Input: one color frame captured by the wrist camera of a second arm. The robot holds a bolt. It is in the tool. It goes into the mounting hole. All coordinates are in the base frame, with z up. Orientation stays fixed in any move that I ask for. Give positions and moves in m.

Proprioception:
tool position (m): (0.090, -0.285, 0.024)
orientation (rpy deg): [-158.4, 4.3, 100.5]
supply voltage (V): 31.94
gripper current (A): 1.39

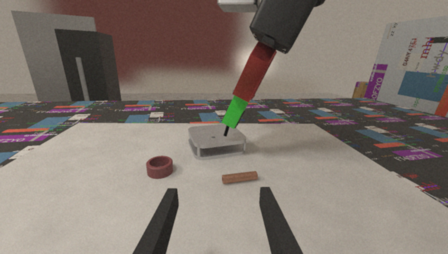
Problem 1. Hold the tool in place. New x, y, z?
(0.090, -0.285, 0.024)
